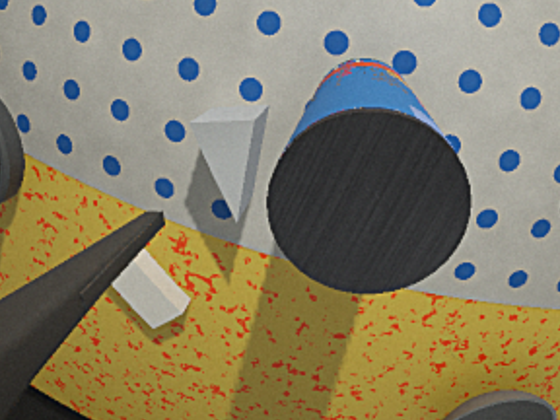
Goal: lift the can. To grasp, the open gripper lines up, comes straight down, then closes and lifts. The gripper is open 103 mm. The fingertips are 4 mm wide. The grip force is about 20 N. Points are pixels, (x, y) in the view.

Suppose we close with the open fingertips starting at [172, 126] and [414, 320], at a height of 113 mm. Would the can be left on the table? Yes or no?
Yes
